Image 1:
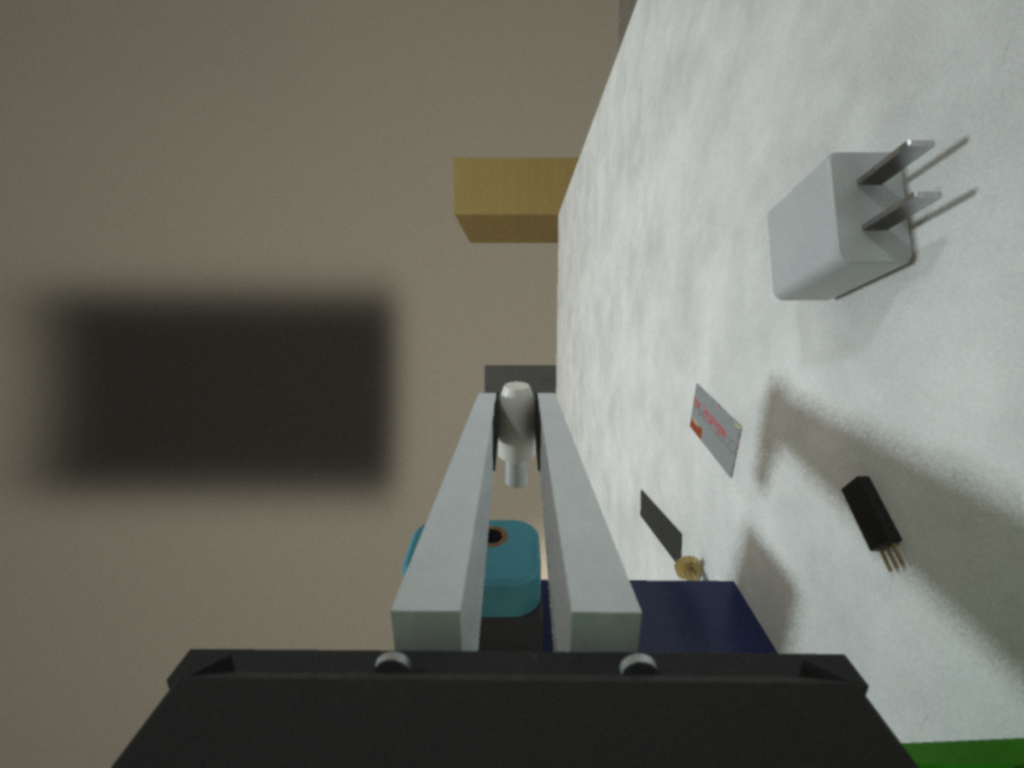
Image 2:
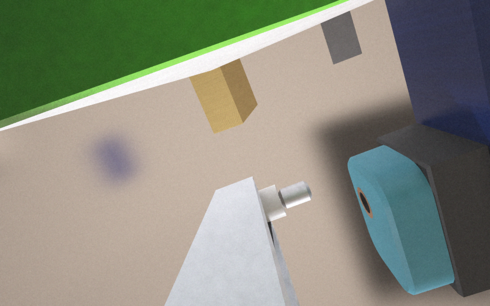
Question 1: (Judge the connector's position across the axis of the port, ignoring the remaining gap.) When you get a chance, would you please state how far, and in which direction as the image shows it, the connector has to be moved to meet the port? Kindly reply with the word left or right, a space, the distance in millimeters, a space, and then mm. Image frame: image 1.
left 10.8 mm
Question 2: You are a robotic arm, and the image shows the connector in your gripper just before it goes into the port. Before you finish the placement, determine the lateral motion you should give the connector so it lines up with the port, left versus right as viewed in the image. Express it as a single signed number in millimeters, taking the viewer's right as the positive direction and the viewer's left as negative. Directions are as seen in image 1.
-10.8 mm
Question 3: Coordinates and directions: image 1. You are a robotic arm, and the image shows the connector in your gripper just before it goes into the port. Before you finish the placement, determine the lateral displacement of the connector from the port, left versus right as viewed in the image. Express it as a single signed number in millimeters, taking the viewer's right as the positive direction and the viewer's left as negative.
+10.8 mm
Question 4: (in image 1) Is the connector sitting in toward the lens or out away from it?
out
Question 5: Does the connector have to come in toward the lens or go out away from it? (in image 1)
in
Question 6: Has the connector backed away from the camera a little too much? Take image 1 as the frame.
Yes
